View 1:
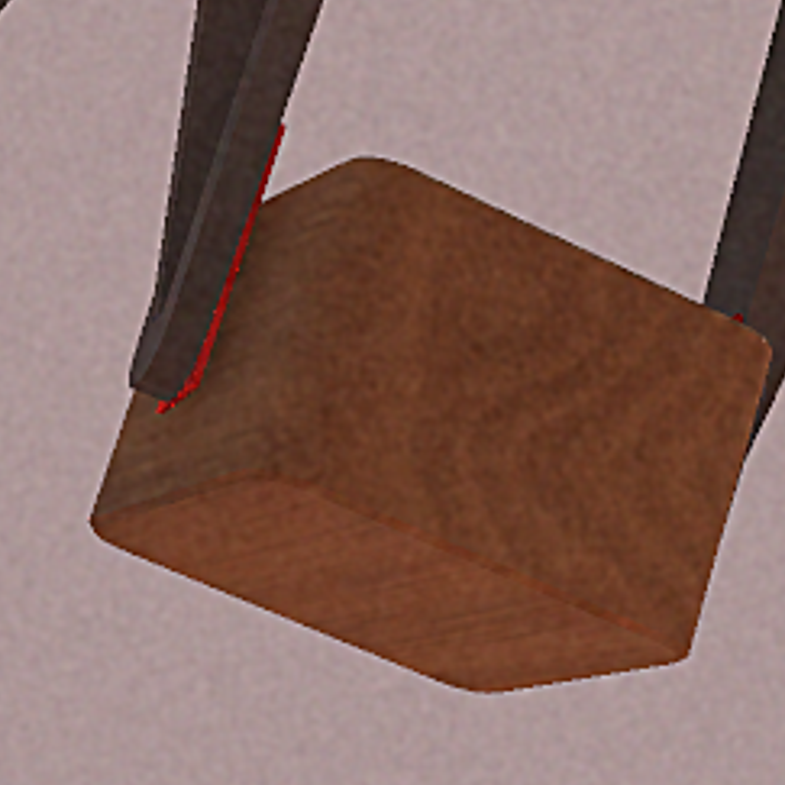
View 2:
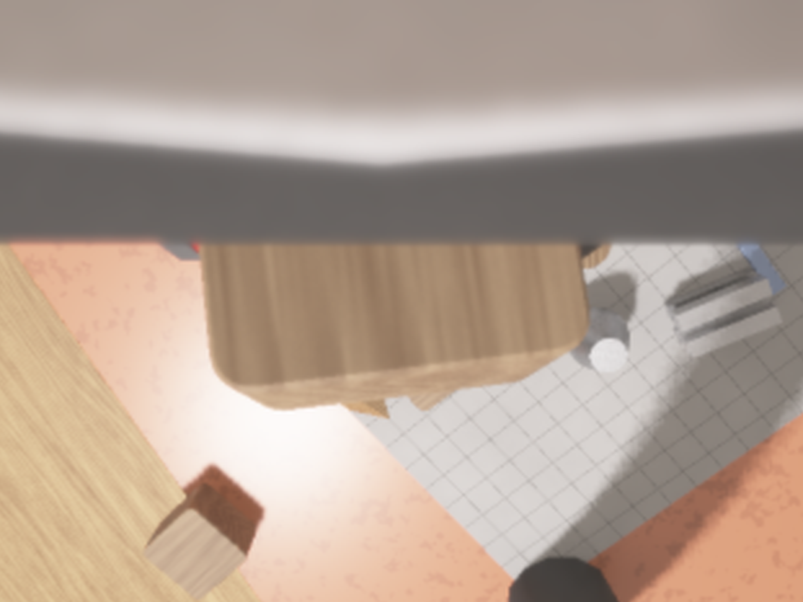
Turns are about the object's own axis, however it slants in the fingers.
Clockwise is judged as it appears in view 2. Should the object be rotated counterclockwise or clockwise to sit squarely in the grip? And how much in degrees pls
Clockwise, 7°

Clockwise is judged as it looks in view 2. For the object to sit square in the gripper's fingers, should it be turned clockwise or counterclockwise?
Clockwise

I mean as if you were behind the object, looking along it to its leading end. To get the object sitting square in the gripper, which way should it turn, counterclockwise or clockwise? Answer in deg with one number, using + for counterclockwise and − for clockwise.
-7
